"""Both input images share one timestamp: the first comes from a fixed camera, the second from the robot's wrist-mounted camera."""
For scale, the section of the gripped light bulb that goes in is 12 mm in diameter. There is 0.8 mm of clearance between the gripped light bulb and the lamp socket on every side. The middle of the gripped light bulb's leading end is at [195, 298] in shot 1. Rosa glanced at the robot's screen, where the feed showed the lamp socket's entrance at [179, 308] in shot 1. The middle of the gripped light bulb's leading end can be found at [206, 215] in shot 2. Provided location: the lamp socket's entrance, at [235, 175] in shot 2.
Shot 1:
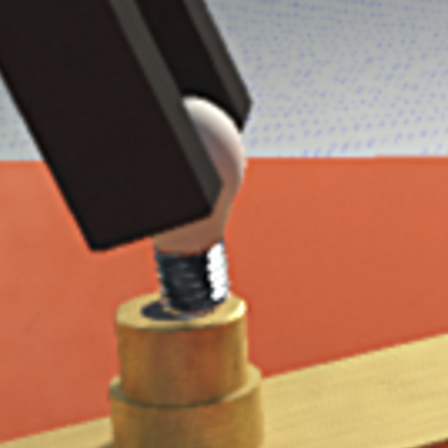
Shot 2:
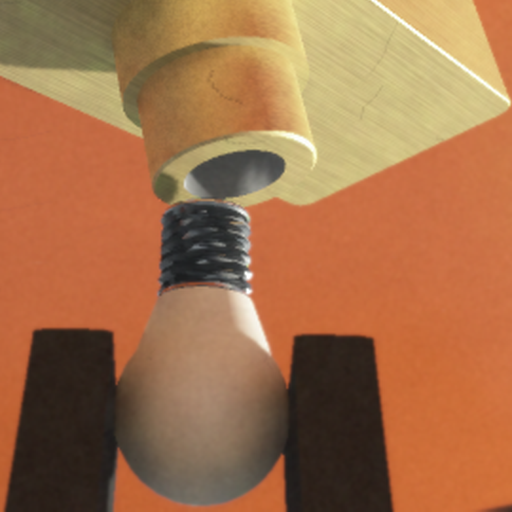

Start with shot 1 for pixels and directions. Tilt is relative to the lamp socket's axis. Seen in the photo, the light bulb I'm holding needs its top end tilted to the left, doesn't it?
No
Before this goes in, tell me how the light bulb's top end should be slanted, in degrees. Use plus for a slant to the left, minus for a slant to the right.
-2.1°
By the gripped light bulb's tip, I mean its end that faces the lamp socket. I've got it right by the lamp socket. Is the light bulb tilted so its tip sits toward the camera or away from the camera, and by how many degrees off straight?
Tip away from the camera, 11.5°
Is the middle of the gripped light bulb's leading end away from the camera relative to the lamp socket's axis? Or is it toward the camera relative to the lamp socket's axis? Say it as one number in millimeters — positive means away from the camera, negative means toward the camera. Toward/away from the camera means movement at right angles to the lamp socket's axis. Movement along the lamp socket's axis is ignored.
-5
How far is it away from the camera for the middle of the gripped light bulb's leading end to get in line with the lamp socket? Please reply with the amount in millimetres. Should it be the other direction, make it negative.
5
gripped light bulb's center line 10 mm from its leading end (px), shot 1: [189, 245]
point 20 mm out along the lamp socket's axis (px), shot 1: [170, 194]
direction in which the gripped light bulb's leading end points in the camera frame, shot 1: [0.07, 0.91, 0.40]
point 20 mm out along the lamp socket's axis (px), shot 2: [267, 322]
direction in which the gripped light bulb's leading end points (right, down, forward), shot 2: [0.02, -0.85, 0.52]
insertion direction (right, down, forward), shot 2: [-0.18, -0.83, 0.52]
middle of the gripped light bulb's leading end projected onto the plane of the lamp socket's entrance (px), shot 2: [201, 193]
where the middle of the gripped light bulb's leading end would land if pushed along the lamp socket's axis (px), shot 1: [196, 316]
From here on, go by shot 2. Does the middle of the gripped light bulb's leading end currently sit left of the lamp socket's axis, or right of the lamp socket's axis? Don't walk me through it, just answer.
left
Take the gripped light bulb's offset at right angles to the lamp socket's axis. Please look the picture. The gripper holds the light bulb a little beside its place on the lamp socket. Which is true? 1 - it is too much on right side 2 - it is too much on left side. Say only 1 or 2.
2
